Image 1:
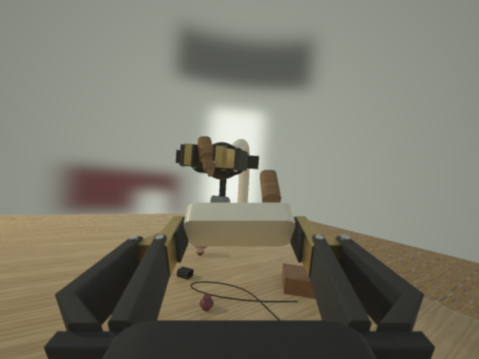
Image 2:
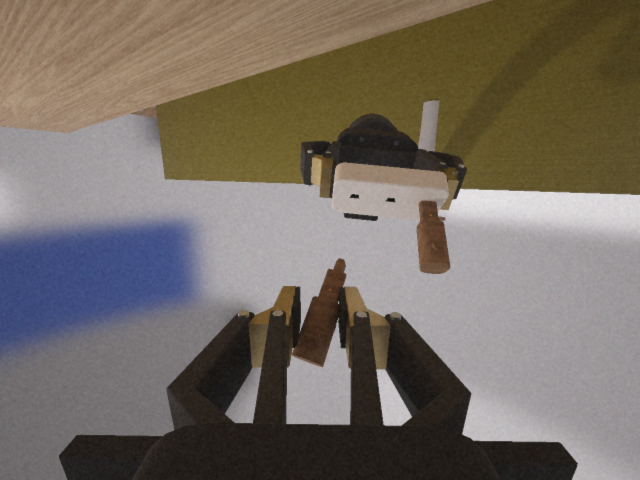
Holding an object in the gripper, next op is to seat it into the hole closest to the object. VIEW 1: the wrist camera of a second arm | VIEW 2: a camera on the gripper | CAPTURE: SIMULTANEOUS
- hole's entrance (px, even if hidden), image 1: [210, 218]
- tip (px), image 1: [210, 176]
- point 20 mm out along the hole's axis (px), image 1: [213, 199]
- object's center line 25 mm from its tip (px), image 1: [207, 160]
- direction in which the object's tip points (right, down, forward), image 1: [0.22, 0.71, -0.67]
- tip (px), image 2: [341, 259]
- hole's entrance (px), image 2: [354, 196]
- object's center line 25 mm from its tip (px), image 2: [328, 297]
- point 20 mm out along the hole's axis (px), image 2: [353, 219]
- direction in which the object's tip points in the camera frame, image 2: [0.33, -0.83, 0.46]
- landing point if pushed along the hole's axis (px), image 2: [347, 192]
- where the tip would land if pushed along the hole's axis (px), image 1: [203, 221]
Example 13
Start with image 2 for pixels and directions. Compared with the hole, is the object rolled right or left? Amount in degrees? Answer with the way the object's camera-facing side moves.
Unclear from this view: somewhere between 26° left and 11° right. A closer look or another angle would help.
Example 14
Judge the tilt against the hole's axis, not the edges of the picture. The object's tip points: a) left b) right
b
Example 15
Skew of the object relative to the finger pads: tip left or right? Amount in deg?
18° right
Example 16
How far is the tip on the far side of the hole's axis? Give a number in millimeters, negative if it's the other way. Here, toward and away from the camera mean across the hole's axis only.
-3.8
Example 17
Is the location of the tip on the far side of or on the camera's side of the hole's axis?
camera's side
